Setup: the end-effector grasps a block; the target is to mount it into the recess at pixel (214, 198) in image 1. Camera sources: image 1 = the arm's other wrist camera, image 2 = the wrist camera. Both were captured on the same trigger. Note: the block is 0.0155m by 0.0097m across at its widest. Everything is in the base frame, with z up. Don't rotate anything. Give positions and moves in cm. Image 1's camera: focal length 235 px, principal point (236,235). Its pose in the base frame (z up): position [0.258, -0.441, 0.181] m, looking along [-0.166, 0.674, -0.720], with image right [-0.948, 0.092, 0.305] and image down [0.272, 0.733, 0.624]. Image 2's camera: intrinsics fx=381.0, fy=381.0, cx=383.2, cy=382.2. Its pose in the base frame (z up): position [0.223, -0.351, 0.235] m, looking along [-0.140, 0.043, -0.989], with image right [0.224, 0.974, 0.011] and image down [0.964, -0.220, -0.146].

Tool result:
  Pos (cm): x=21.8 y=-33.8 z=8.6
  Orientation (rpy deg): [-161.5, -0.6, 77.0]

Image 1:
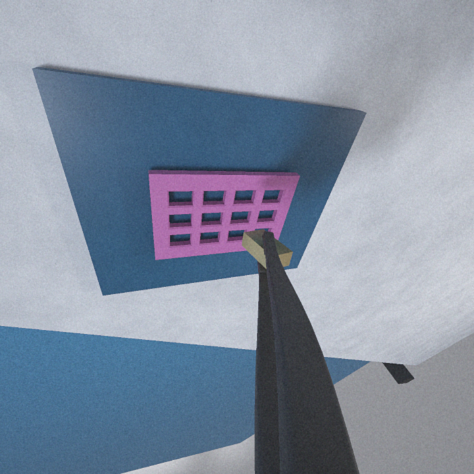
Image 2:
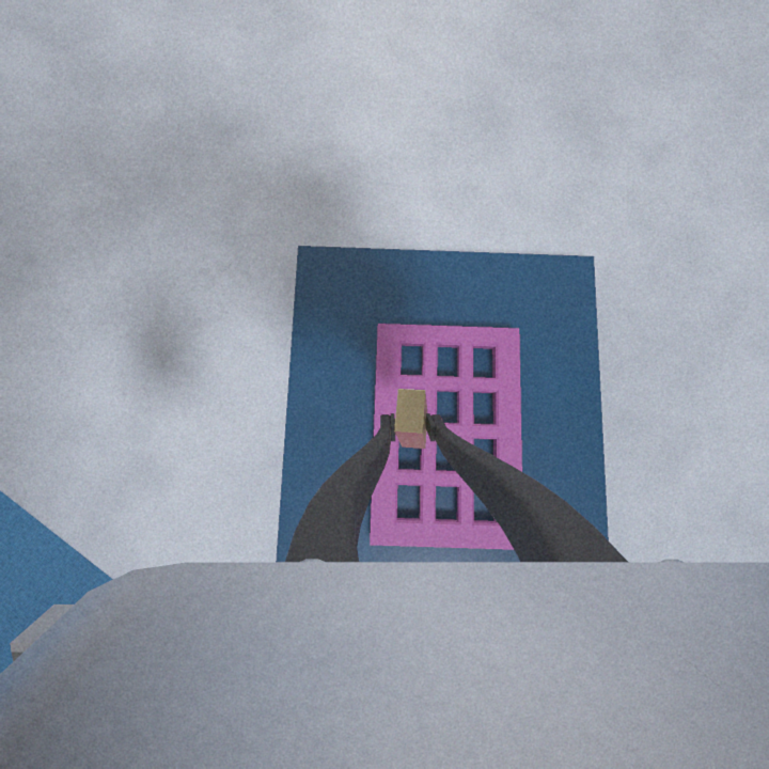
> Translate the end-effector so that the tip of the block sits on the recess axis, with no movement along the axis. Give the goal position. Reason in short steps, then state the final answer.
Now at x=21.8 y=-33.8 z=8.6
Move by x=1.2 y=0.0 z=0.0
x: 21.8 + 1.2 = 23.0
y: -33.8 + 0.0 = -33.8
z: 8.6 + 0.0 = 8.6
Answer: x=23.0 y=-33.8 z=8.6
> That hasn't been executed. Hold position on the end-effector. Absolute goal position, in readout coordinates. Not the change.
x=21.8 y=-33.8 z=8.6
